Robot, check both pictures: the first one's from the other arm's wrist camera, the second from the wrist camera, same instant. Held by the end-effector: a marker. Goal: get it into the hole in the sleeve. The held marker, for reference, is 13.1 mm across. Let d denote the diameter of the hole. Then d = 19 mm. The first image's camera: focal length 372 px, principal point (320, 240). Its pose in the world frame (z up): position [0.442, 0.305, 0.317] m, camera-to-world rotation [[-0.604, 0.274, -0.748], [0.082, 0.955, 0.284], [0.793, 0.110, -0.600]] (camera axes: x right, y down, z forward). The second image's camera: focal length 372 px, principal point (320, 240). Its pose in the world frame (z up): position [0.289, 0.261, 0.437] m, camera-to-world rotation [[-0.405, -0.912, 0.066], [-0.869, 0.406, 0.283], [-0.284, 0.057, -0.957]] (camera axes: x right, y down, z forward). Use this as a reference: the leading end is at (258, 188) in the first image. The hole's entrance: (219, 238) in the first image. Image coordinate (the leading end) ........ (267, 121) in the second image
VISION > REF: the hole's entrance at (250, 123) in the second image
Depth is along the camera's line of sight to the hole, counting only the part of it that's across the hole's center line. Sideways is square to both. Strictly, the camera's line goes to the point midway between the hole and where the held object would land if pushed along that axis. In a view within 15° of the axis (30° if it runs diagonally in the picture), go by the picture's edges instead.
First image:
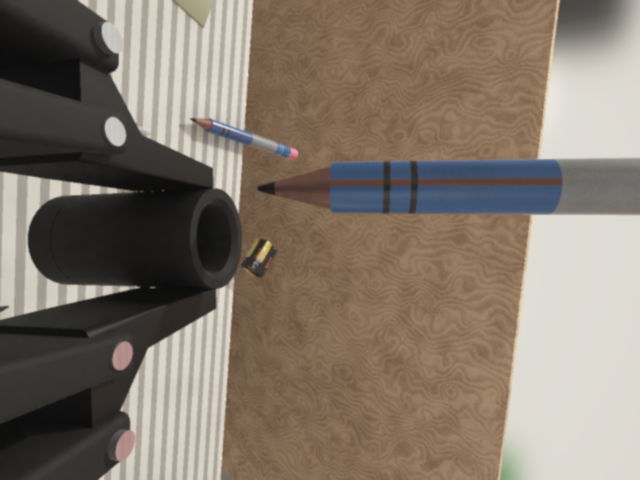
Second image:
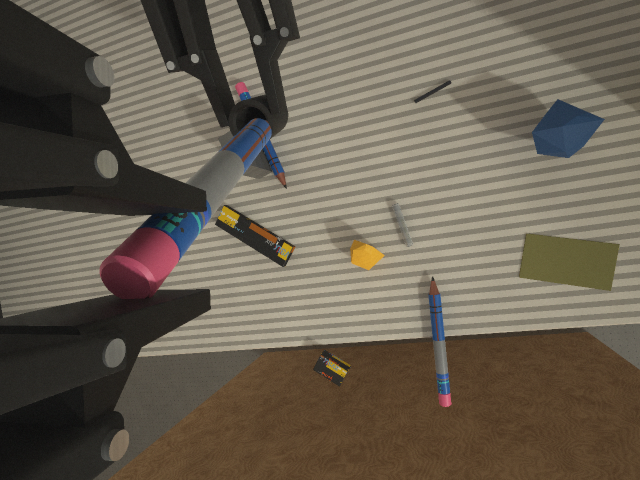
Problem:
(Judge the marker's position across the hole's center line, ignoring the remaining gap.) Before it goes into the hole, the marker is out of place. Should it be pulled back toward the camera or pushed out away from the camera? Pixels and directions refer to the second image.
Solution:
Pushed out
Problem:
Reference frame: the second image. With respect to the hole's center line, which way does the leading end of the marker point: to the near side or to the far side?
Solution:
near side
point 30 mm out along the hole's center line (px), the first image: (326, 237)
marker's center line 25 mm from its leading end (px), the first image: (353, 187)
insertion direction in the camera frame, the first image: [-0.97, 0.01, 0.25]
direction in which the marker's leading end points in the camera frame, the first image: [-0.99, -0.02, 0.14]
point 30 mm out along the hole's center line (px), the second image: (235, 131)
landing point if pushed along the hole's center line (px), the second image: (271, 119)
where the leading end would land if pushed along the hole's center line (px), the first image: (218, 190)
